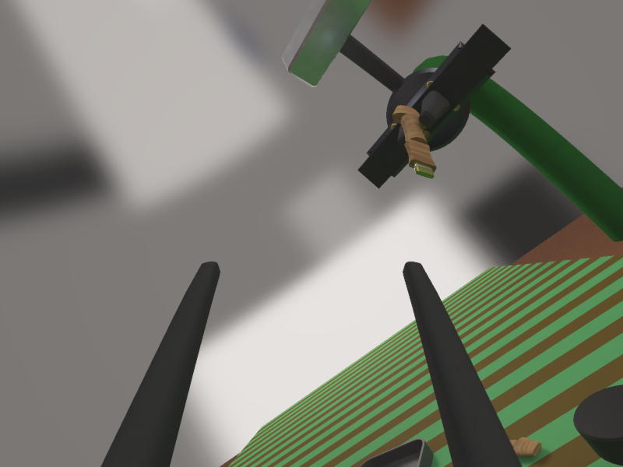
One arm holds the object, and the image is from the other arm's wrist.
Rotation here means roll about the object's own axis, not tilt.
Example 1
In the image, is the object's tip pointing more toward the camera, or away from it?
Toward

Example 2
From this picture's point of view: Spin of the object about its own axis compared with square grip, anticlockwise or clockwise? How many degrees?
Anticlockwise, 19°

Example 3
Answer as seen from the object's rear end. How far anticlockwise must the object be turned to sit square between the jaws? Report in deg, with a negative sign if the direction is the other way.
+19
